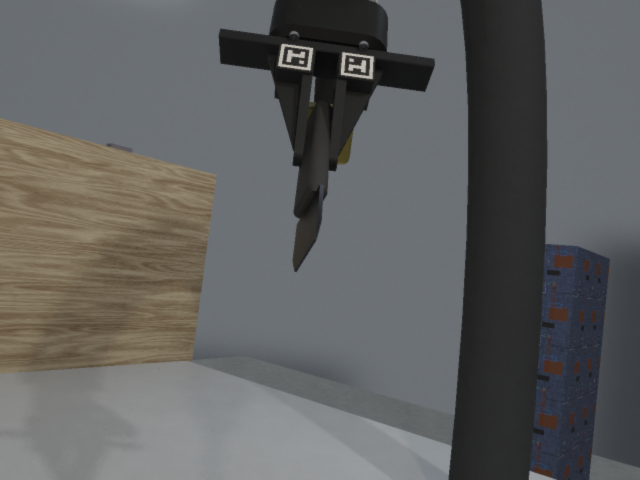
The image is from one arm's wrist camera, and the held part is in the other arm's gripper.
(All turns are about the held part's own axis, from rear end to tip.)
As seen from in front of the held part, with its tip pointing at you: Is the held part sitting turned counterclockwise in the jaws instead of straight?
no

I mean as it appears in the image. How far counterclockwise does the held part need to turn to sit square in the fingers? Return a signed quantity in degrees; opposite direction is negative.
18
